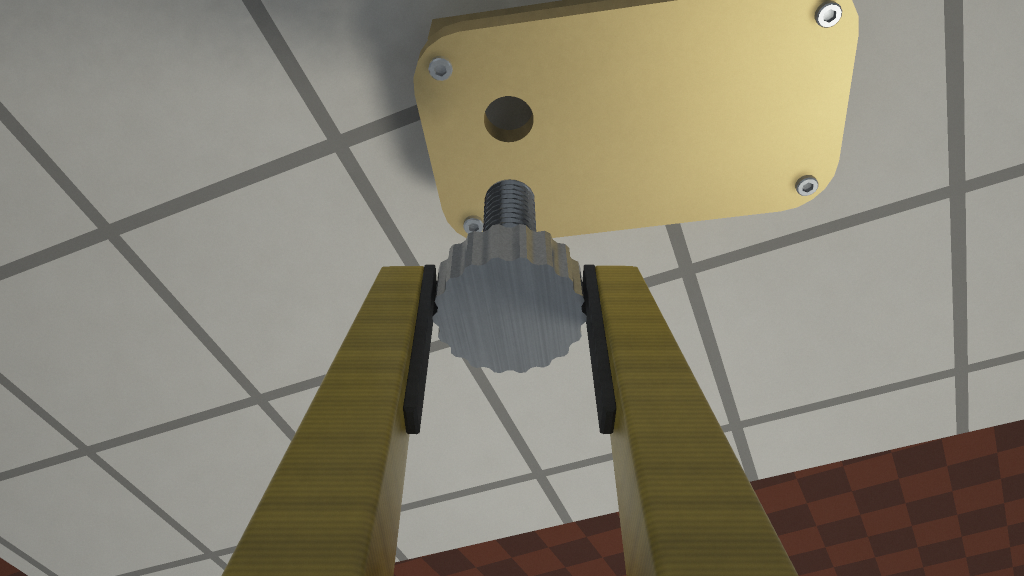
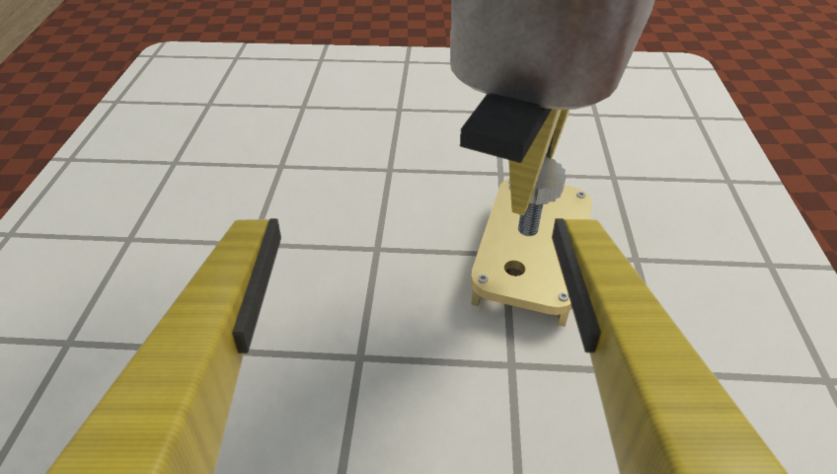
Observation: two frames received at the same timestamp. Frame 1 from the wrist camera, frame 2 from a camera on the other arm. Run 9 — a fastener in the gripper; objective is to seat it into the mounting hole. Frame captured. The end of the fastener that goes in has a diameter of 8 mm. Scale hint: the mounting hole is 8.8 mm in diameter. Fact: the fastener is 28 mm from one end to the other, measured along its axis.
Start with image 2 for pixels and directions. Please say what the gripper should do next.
Shift the fastener 3 mm left. Then guide it straight in.
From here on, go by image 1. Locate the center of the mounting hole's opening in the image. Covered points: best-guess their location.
(508, 119)
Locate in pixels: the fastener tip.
(509, 200)
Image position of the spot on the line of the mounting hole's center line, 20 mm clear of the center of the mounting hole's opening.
(508, 176)
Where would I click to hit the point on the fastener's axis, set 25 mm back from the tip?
(509, 303)
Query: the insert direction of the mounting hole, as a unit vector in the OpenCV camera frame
[0.00, -0.62, 0.78]
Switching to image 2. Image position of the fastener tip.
(528, 229)
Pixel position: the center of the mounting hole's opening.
(514, 268)
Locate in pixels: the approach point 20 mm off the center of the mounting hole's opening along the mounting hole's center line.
(520, 233)
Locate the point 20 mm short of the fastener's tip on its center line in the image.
(535, 189)
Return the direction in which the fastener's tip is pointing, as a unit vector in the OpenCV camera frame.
[0.01, 0.71, 0.70]
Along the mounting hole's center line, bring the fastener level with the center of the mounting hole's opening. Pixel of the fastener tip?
(521, 269)
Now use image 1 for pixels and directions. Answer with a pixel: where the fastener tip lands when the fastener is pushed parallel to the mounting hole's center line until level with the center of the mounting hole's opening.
(509, 133)
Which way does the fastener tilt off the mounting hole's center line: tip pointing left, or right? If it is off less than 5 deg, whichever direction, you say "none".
none
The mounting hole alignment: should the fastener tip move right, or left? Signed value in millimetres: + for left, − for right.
0
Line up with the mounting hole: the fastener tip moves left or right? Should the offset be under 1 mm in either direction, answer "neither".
neither
